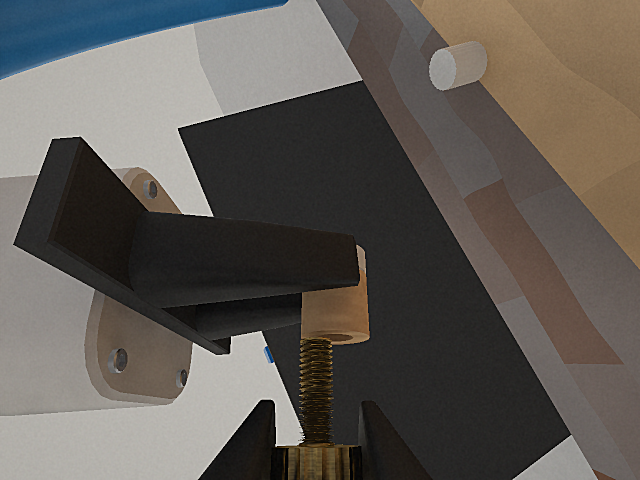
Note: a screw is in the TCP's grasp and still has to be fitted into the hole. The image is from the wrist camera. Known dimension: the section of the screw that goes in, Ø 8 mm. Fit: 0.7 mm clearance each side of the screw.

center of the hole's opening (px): (335, 337)
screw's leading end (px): (315, 340)
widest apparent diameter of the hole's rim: 36 px
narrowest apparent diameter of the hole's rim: 8 px
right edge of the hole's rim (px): (353, 337)
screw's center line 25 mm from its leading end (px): (316, 461)
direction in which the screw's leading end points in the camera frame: [-0.01, -0.88, 0.47]
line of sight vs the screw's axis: 77.5 deg
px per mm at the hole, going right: 3.9
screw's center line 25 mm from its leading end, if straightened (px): (314, 461)
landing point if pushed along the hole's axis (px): (316, 333)
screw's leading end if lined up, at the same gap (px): (335, 344)

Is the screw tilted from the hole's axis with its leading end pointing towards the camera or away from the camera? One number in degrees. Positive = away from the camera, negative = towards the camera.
1.2

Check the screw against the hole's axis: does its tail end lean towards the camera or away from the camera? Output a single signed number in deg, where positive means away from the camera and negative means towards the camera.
-1.2

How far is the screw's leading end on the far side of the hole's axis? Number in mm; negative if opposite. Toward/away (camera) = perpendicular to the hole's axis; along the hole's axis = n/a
-5.0

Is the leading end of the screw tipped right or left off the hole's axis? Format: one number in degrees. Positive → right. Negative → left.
-1.0

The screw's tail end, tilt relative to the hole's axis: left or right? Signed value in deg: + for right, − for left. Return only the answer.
1.0
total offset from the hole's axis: 6.9 mm
